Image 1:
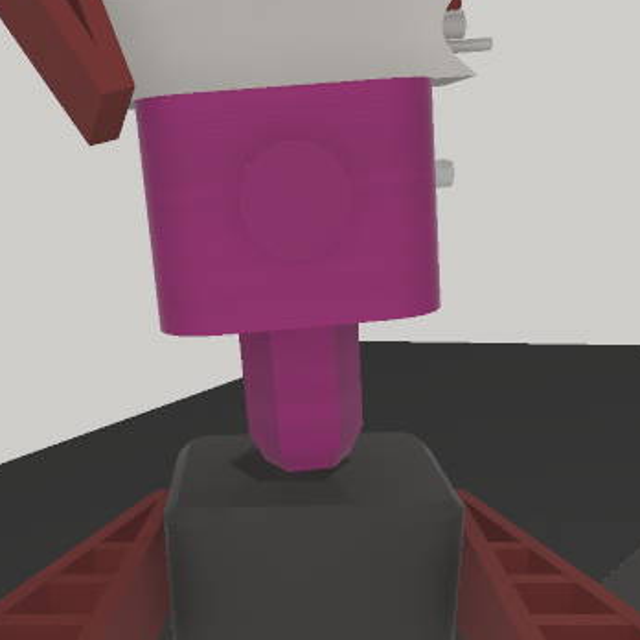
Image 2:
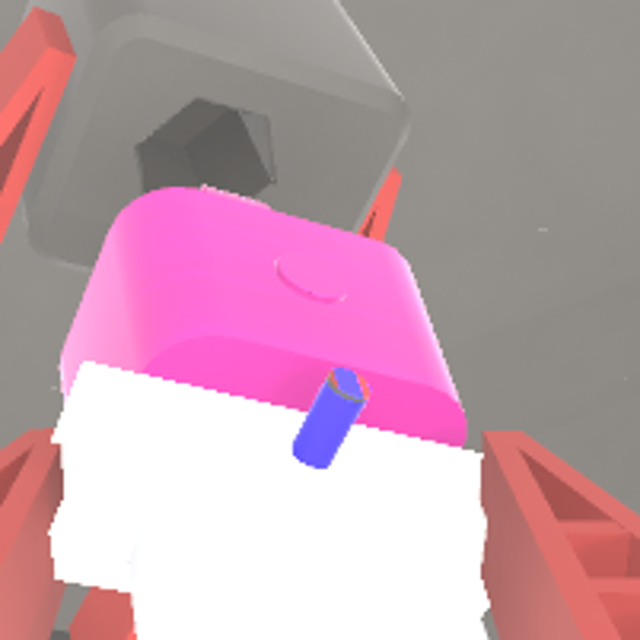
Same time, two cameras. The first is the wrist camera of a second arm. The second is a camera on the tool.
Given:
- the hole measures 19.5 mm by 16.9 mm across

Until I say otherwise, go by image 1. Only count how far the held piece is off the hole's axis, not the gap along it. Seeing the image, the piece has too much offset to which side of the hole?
The right
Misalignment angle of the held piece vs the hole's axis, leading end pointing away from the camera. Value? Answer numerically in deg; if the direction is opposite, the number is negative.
1.0
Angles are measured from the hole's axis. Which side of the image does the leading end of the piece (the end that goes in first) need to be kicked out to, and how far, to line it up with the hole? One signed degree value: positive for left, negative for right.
4.3°
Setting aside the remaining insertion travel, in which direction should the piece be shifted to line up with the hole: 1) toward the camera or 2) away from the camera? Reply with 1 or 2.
2
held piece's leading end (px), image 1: (308, 456)
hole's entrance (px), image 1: (289, 460)
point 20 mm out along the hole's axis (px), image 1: (288, 341)
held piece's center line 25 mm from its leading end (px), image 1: (295, 294)
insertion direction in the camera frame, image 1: [0.00, 0.92, 0.39]
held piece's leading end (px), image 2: (211, 228)
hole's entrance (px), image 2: (207, 166)
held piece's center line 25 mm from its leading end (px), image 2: (238, 336)
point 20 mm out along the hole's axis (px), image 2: (240, 247)
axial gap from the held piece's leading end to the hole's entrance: 3.3 mm
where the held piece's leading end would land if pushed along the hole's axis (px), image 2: (206, 215)
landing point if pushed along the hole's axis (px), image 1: (308, 475)
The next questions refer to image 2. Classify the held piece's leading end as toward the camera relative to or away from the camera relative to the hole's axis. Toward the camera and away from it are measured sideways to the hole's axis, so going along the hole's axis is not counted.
away
